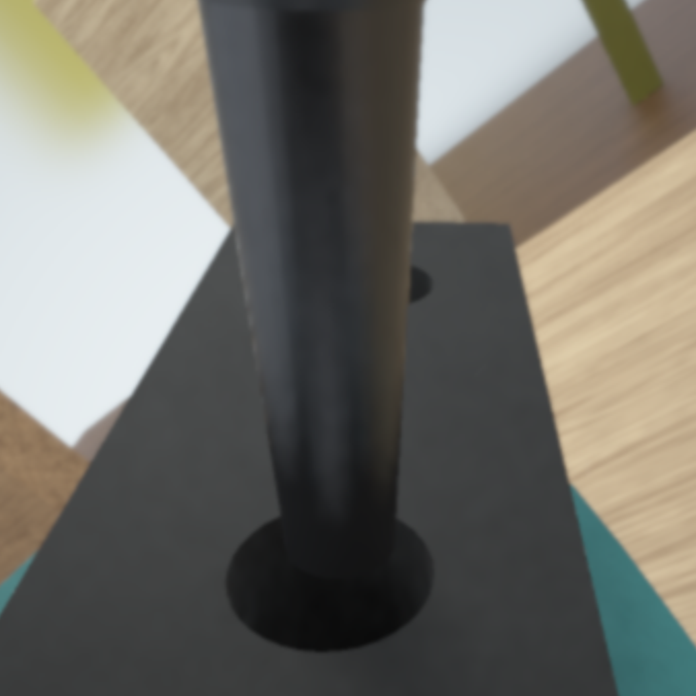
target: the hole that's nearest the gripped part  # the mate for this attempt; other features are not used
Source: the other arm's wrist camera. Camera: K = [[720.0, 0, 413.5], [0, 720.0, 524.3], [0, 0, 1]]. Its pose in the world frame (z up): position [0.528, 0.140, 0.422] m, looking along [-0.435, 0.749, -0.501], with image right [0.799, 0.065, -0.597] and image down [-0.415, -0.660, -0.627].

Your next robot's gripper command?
It's lined up and straight, so guide it straight in.
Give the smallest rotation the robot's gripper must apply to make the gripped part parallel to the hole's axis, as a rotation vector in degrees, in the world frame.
[1, 0, -1]
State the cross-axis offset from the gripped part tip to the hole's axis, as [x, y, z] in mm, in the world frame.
[-0.5, -0.1, 0.4]
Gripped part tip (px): (340, 540)
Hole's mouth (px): (331, 570)
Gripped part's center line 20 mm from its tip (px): (321, 171)
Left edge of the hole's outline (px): (225, 579)
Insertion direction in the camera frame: [-0.02, 0.75, 0.66]
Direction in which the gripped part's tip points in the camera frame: [-0.03, 0.77, 0.64]
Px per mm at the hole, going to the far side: 11.6
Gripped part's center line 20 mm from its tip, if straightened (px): (315, 175)
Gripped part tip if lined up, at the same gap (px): (328, 541)
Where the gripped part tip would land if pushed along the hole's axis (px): (342, 569)
